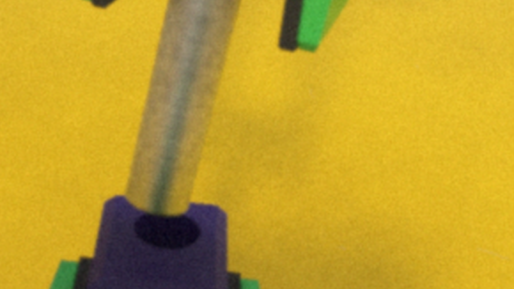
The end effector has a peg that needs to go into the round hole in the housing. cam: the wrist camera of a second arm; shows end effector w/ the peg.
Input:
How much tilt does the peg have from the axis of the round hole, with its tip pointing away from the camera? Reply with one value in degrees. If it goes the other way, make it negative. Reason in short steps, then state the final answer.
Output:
If it were straight, the peg would be seen about 57° from end-on
It's seen about 65° from end-on
Its back end leans 65 - 57 = 8° further from the camera, so its tip points nearer to the camera
Final answer: -8
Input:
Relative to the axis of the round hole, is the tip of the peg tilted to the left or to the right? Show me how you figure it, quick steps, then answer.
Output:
Tip at (155, 201)
20 mm back along its center line: (189, 62)
If it were straight, that would be at (168, 66)
The difference has a component of 20.3 px to the right
At about 8.03 px/mm, that's 20.3 / 8.03 = 2.5 mm
Its back end leans asin(2.5 / 20) = 7° that way, so its tip points to the left
Final answer: left
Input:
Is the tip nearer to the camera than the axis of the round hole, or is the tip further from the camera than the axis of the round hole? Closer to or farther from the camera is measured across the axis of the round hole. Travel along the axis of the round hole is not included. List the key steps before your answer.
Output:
Tip at (155, 201), round hole at (167, 229)
Gap along the axis ≈ 5.5 mm
Pushed straight in, it lands at (152, 235)
Its miss has a component of 7.4 px nearer to the camera
Scale that way ≈ 4.16 px/mm
Offset = 7.4 / 4.16 = 1.8 mm
Final answer: nearer
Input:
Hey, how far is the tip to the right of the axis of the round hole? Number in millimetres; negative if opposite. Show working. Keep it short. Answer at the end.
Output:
Tip at (155, 201), round hole at (167, 229)
Gap along the axis ≈ 5.5 mm
Pushed straight in, it lands at (152, 235)
Its miss has a component of 14.1 px to the left
Scale that way ≈ 7.3 px/mm
Offset = 14.1 / 7.3 = 1.9 mm
Final answer: -1.9
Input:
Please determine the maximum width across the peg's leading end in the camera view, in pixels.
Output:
58
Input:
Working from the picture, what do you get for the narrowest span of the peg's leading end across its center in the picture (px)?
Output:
25
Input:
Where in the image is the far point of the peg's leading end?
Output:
(156, 189)
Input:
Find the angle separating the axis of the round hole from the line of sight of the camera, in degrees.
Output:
56
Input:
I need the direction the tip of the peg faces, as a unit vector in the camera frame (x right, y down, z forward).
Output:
[-0.22, 0.90, 0.38]
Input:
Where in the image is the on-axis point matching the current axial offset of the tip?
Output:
(170, 196)
